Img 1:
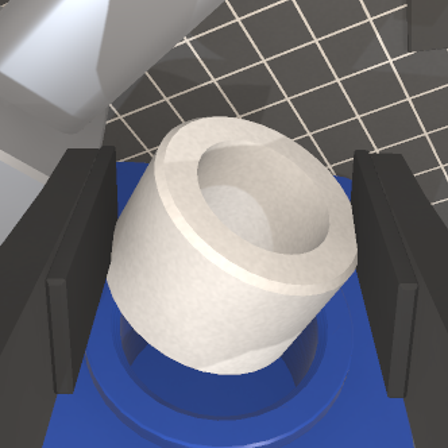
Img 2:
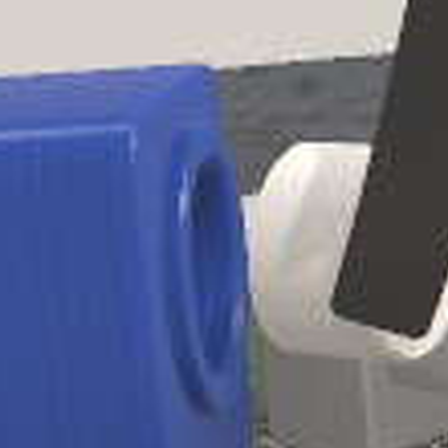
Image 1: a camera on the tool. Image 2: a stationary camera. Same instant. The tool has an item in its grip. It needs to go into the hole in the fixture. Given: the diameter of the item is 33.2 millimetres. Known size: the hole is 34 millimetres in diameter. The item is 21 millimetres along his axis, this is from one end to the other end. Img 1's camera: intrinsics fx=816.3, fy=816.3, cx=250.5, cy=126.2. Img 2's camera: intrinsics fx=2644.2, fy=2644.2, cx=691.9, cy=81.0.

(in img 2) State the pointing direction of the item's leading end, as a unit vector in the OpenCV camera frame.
[-0.92, -0.05, 0.38]
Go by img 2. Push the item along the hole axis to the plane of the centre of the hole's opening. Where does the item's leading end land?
(221, 252)
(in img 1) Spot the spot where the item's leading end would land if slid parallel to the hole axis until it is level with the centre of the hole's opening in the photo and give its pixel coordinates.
(200, 326)
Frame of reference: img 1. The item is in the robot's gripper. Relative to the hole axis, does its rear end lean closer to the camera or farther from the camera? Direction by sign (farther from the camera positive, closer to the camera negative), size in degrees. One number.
5.0
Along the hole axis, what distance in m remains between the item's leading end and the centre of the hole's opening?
0.013 m
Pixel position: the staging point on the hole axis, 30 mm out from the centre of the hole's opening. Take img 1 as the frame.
(235, 201)
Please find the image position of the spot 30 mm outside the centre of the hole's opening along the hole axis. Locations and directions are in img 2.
(408, 255)
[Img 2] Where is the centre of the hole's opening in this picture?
(218, 268)
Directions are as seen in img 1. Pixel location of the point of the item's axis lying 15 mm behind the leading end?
(246, 219)
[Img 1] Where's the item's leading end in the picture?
(204, 279)
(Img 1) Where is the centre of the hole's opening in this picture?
(220, 318)
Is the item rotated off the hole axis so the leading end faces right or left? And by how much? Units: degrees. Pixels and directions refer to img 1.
20.6° left
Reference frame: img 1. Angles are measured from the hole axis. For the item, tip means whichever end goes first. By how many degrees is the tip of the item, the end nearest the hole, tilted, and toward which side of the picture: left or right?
20.6° to the left
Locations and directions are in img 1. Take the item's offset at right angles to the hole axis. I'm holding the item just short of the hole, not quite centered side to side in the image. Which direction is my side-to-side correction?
Rightward.
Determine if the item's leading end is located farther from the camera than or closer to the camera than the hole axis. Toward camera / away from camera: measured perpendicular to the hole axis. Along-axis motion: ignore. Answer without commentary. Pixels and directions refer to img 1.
Closer
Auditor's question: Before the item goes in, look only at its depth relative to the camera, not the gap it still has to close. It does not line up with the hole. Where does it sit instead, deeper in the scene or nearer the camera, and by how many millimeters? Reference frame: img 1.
Nearer the camera, 2 mm
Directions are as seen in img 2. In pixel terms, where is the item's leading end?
(304, 246)
